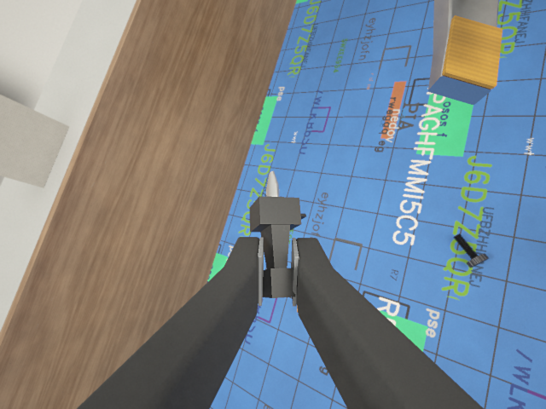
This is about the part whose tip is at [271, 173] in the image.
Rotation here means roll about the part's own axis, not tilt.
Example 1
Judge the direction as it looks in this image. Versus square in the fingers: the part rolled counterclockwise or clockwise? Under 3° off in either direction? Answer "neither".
clockwise
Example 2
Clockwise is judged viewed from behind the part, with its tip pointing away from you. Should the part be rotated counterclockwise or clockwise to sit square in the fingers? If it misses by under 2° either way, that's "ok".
counterclockwise
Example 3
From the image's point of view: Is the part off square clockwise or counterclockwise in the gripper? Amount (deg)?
clockwise, 16°
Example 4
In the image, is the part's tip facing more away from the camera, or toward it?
away
